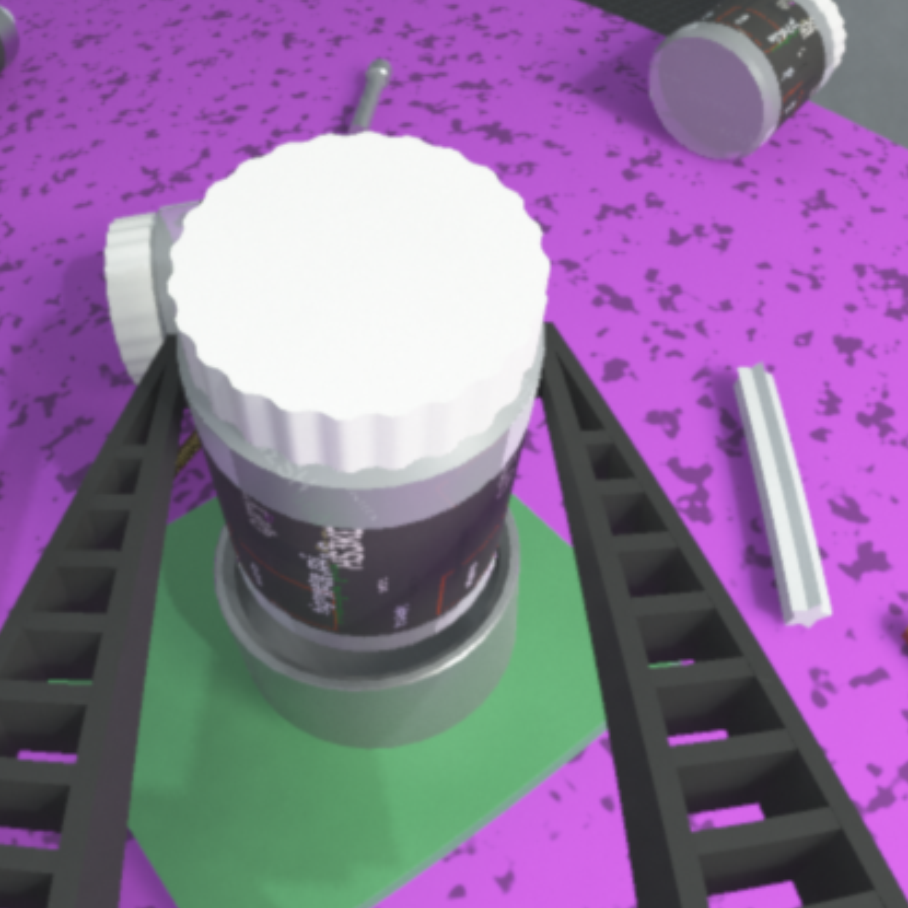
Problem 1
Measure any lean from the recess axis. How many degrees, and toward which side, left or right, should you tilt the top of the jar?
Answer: 4 degrees, left

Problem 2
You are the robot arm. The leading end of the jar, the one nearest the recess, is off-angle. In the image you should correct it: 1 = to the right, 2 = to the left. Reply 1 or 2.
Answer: 1

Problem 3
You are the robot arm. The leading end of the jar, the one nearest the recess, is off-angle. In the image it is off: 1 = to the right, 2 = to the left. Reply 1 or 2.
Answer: 2

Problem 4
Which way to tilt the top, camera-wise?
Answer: Away from the camera.

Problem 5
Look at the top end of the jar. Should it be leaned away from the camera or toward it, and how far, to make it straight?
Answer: Away from the camera, 10 degrees

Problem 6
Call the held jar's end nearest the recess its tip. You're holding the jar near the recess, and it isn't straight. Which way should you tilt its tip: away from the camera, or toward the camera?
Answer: toward

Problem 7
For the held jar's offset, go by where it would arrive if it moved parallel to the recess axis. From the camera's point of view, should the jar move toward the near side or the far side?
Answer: Toward the near side.

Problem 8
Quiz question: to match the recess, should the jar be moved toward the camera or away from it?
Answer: Toward it

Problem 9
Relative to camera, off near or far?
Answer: Far

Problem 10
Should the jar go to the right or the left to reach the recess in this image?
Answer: The left

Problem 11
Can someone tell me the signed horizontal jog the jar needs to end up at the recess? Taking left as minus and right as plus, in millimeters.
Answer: -1 mm

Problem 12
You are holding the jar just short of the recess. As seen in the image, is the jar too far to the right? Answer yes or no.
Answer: Yes
